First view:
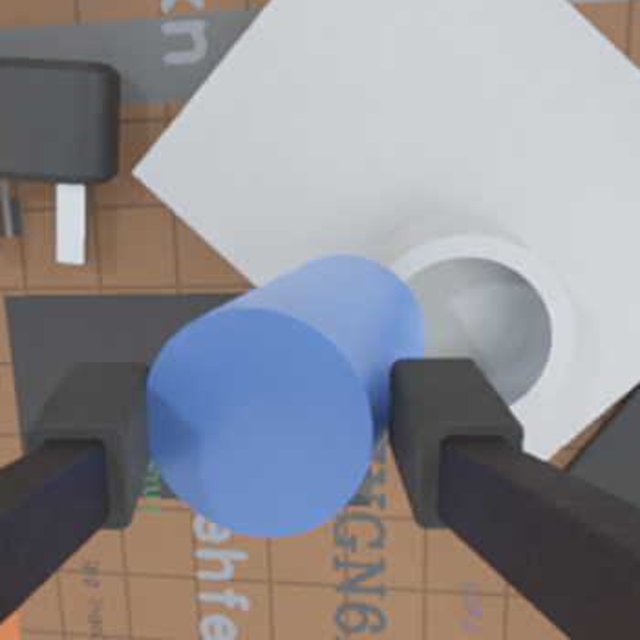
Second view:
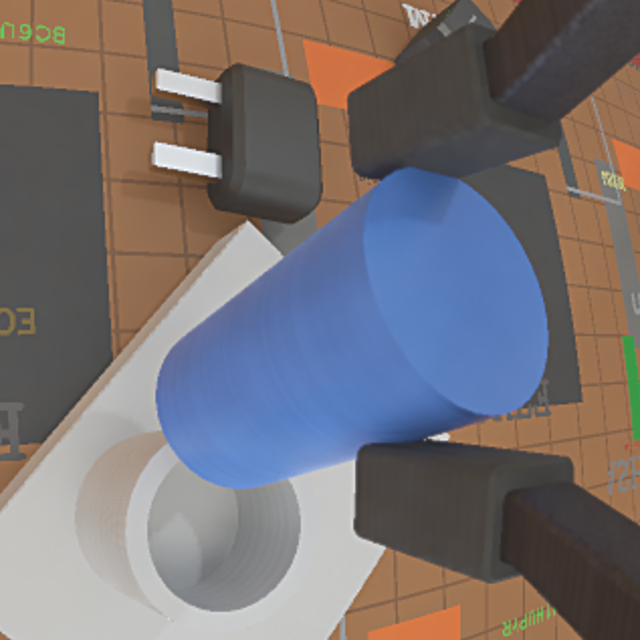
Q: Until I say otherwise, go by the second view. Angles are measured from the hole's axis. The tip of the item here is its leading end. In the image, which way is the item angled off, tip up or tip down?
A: Tip down
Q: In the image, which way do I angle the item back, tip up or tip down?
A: Tip up
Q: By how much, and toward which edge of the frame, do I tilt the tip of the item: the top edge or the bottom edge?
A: 8.5° toward the top edge
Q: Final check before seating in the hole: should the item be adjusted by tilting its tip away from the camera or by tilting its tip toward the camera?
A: It should be adjusted by tilting its tip 1.9° away from the camera.
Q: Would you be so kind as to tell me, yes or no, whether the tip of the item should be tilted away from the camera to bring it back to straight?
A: Yes
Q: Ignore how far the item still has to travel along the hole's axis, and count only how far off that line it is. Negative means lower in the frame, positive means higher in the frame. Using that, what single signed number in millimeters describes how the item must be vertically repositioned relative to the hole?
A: -20.3 mm
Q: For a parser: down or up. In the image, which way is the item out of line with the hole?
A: up
